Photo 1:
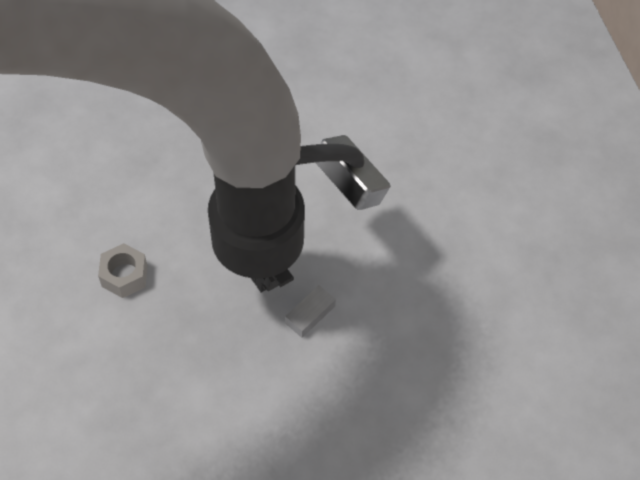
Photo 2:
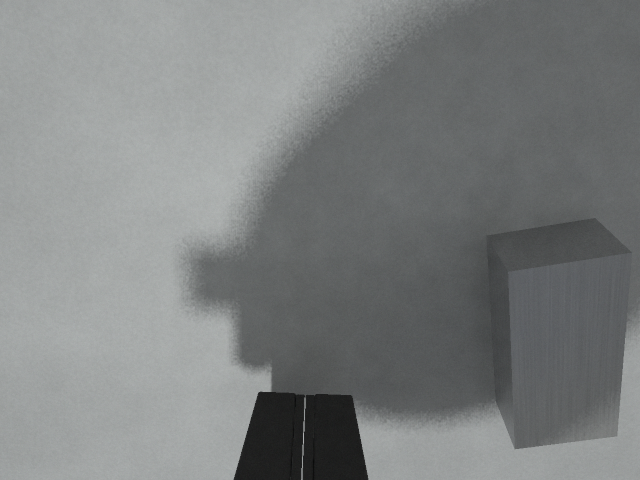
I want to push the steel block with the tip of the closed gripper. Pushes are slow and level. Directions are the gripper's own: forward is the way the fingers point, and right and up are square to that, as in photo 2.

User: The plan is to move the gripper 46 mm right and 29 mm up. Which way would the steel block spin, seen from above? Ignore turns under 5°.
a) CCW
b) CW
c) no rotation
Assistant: b

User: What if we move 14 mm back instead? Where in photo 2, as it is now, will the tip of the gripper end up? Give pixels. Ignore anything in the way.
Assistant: (302, 467)
